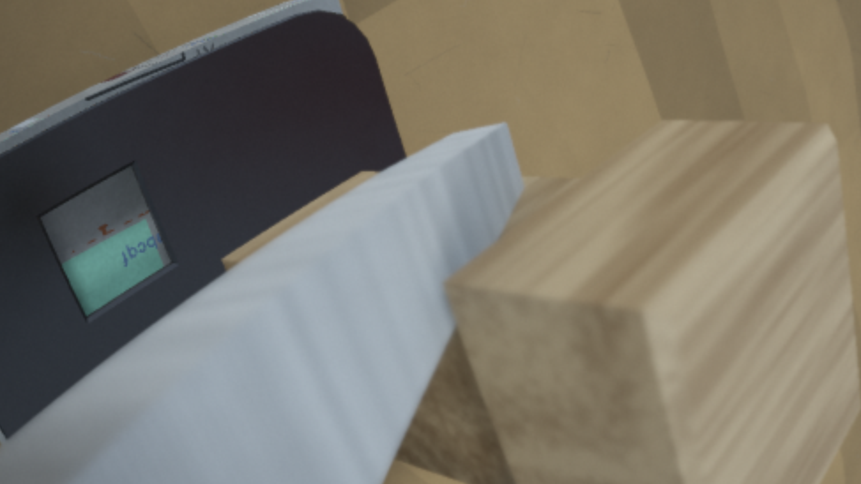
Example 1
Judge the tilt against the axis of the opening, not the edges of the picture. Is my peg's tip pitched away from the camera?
No.
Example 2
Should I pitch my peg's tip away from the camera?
Yes.
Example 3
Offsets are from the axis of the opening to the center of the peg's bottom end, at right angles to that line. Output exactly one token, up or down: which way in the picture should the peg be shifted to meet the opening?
down
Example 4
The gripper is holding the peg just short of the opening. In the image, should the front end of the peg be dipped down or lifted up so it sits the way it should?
up
